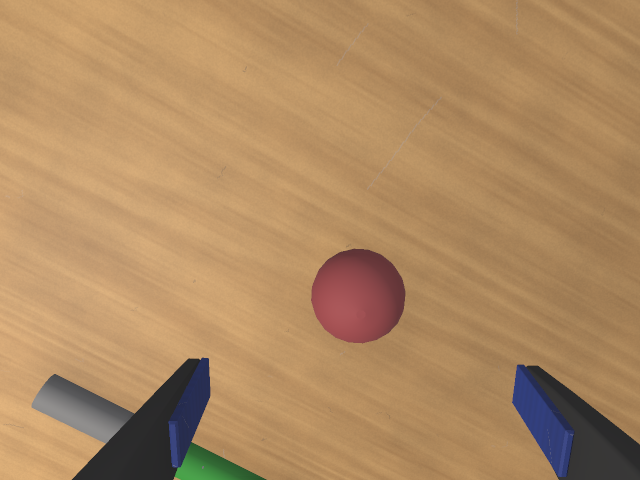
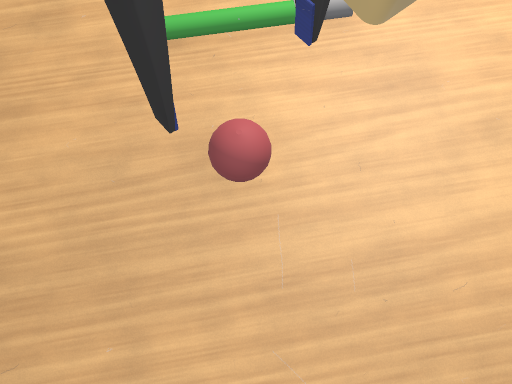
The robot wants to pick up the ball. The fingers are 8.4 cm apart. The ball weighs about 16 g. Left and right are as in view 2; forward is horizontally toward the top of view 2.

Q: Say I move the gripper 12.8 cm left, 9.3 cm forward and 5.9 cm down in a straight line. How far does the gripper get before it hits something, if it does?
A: All the way
